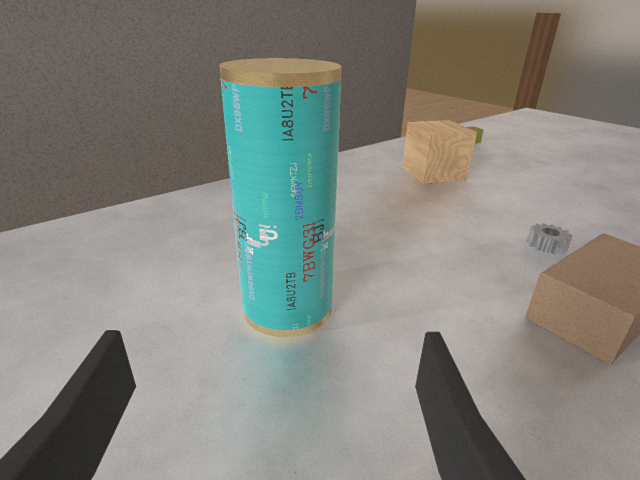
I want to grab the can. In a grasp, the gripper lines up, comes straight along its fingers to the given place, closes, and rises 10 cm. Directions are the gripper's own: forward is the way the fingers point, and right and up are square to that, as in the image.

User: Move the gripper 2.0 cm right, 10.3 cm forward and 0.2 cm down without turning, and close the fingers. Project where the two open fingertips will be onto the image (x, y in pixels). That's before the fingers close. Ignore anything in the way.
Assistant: (248, 212) and (412, 213)

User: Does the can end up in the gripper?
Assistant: No

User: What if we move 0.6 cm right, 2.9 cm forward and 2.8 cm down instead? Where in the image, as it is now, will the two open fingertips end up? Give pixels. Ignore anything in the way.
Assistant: (189, 356) and (408, 356)

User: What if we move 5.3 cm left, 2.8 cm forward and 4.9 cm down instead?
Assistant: (47, 397) and (257, 397)
